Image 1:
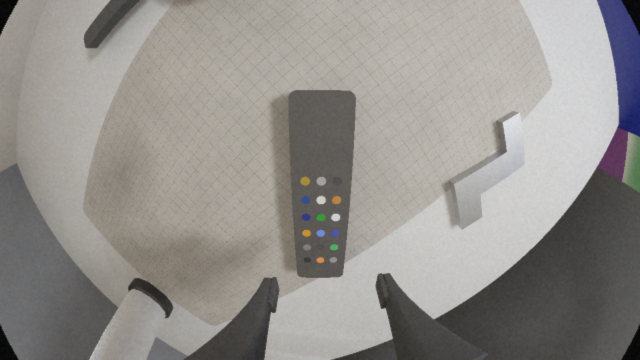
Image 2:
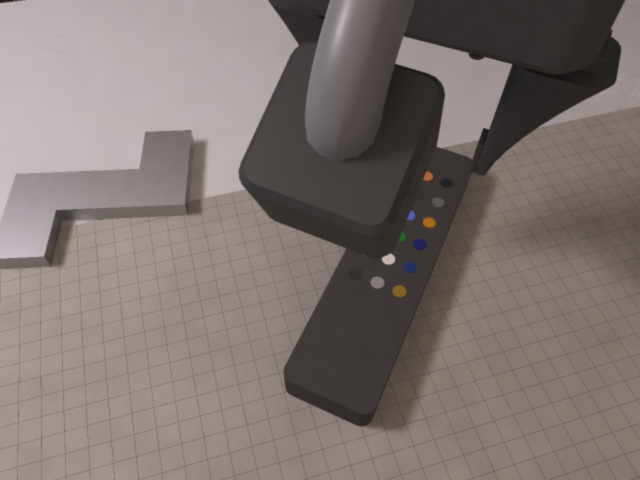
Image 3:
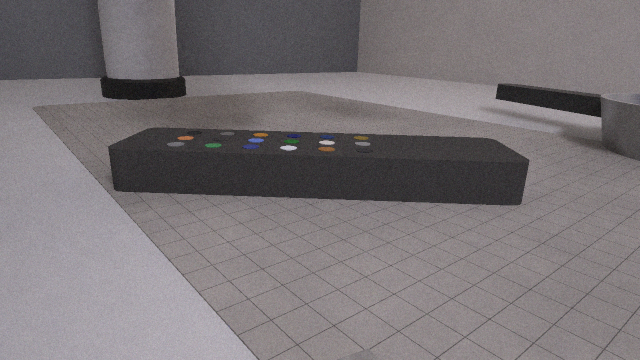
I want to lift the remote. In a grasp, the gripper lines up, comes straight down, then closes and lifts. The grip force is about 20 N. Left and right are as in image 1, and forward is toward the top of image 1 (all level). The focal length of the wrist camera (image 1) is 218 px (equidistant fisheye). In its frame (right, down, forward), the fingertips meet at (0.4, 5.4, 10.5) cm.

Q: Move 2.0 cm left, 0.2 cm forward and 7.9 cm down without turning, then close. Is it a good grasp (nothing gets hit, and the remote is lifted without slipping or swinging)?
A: No.
